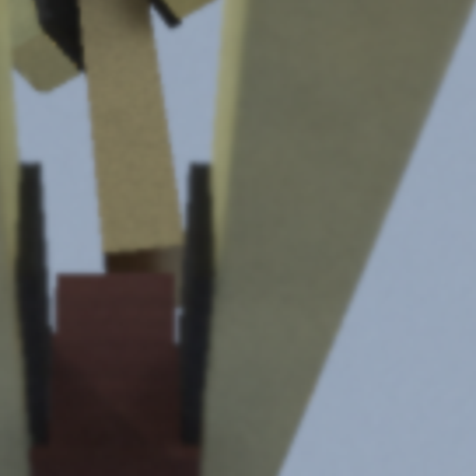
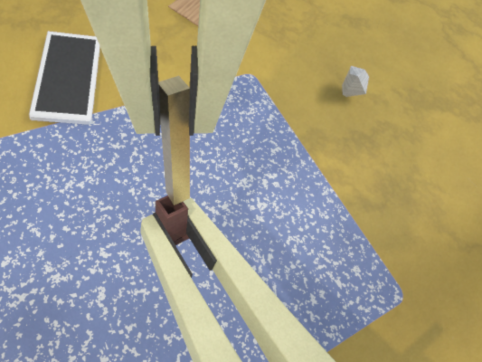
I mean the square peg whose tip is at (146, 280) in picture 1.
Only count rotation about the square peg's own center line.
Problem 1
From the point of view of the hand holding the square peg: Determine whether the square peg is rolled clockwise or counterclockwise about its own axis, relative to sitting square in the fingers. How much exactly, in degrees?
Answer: 26° counterclockwise
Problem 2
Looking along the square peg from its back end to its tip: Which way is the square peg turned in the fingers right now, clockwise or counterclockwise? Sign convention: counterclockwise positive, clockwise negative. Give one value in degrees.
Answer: 26
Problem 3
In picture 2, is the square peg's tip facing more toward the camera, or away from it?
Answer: away
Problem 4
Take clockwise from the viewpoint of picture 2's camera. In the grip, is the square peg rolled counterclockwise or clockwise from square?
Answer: counterclockwise
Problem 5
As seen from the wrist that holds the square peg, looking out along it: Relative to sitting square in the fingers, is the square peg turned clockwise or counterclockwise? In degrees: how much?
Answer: 26° counterclockwise
